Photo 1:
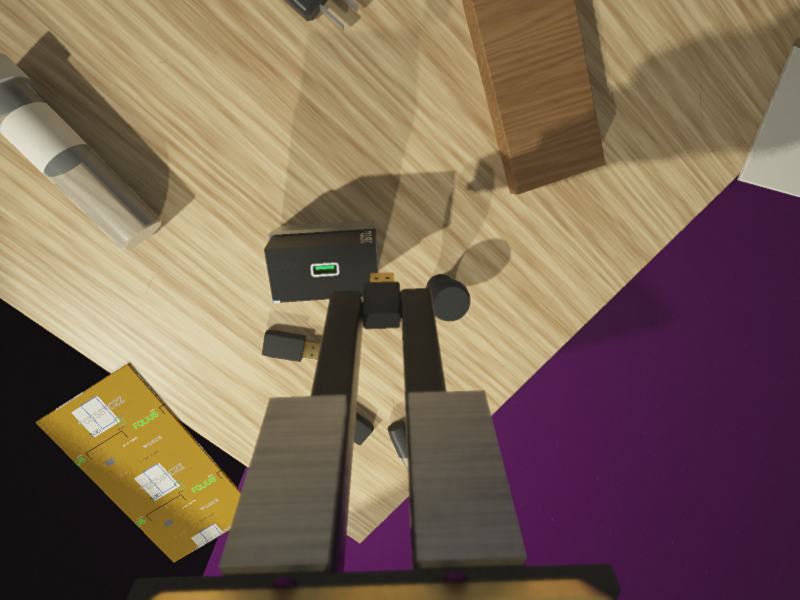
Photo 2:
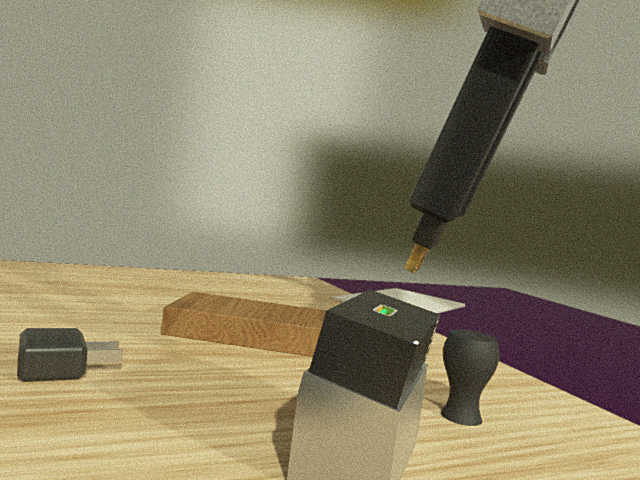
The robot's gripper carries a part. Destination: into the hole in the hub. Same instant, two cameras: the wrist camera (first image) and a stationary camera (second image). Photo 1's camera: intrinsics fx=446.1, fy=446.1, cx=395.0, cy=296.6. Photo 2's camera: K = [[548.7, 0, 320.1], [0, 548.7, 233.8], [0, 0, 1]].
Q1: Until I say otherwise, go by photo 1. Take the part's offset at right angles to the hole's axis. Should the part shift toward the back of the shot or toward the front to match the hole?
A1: Toward the back
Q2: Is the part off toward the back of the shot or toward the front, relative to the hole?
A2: Toward the front
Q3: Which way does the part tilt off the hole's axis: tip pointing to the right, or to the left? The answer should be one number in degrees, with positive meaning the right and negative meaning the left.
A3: 3
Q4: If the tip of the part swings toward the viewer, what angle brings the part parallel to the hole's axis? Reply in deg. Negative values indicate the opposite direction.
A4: -9
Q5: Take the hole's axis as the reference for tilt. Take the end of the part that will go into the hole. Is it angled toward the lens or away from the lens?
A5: Toward the lens
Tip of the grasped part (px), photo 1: [382, 276]
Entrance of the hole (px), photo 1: [324, 269]
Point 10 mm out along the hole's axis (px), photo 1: [323, 276]
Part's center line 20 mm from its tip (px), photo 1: [381, 298]
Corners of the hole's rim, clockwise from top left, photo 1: [312, 265], [336, 264], [337, 273], [313, 275]
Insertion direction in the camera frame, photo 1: [-0.08, -0.41, 0.91]
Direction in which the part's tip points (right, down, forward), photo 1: [-0.01, -0.55, 0.84]
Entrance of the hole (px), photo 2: [385, 310]
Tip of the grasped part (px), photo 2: [411, 268]
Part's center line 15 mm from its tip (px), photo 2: [427, 236]
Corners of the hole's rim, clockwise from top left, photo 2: [374, 310], [382, 305], [395, 310], [388, 315]
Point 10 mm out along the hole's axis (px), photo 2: [393, 284]
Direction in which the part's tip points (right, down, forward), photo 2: [-0.38, 0.89, 0.23]
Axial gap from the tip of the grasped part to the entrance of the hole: 13.6 mm
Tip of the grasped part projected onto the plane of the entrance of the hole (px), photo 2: [402, 299]
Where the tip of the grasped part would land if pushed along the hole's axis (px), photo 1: [380, 267]
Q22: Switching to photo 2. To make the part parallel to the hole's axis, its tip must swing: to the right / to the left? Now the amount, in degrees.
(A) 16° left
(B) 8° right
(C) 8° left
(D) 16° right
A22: B
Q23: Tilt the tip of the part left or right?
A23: Right
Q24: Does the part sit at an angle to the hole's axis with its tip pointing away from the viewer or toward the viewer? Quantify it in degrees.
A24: Away, 5°
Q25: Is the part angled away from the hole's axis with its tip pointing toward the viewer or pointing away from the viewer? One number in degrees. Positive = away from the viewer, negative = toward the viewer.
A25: 5
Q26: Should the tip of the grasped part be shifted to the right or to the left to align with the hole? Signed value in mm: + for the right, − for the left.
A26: -5.0
